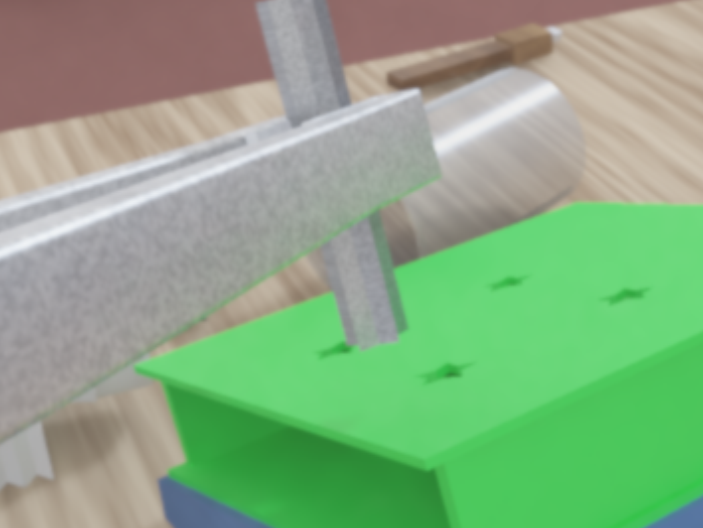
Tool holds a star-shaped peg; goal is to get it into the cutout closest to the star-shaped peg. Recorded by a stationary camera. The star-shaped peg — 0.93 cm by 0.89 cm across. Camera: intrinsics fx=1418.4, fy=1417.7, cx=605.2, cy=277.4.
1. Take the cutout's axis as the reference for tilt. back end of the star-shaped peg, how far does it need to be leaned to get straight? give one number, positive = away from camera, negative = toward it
+2°

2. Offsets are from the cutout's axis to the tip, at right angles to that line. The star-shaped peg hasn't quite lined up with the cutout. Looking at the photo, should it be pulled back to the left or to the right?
It should be pulled back to the right.

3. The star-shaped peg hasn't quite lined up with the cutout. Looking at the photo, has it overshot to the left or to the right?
It has overshot to the left.

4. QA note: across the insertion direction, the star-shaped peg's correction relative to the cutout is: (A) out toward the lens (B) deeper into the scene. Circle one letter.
B

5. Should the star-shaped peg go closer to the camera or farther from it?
Farther
